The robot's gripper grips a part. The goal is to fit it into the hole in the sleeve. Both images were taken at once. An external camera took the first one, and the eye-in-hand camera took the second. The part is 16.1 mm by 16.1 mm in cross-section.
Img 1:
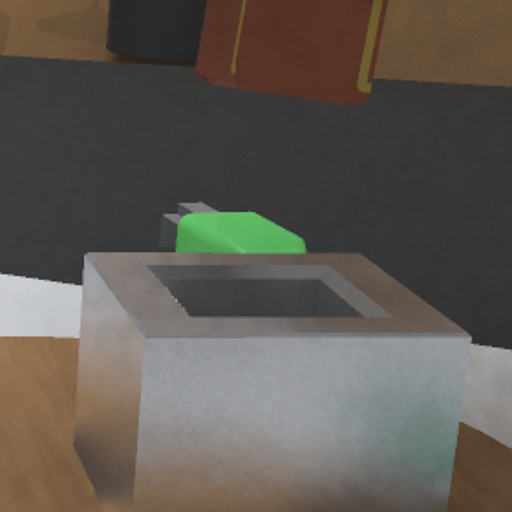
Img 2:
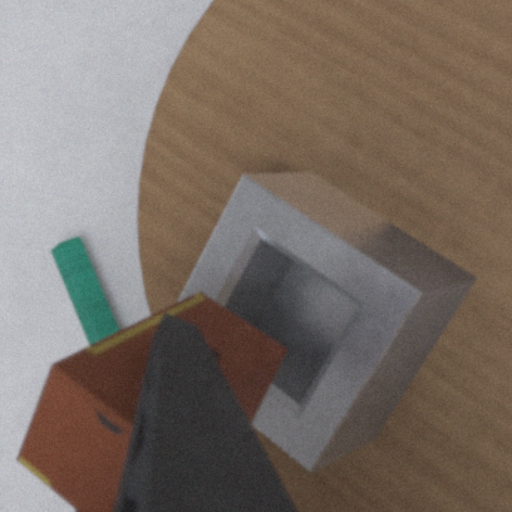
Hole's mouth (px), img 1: [263, 289]
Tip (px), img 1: [277, 93]
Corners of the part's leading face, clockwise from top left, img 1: [201, 81], [314, 97], [357, 105], [237, 89]
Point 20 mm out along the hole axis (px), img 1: [279, 122]
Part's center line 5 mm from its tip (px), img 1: [285, 50]
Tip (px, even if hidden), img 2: [226, 360]
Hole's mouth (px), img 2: [276, 321]
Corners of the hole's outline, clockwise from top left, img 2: [257, 238], [354, 306], [295, 406], [205, 335]
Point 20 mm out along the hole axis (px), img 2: [215, 337]
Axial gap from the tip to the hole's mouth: 22.7 mm
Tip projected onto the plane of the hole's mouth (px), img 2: [294, 340]
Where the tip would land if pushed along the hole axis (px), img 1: [259, 280]
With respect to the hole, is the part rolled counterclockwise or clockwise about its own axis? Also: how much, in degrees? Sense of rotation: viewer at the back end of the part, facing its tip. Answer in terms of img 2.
Counterclockwise, 1°
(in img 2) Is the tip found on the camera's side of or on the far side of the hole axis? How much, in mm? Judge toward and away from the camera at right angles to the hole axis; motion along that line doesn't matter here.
Camera's side, 2.3 mm
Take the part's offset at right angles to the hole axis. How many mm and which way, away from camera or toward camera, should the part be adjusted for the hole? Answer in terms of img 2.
2.3 mm away from the camera.
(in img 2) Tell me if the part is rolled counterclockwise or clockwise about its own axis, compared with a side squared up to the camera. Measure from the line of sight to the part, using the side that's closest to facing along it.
Counterclockwise
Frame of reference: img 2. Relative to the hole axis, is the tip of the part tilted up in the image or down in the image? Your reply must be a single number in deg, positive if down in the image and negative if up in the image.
-8
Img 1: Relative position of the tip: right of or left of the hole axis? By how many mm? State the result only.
Left, 0.6 mm
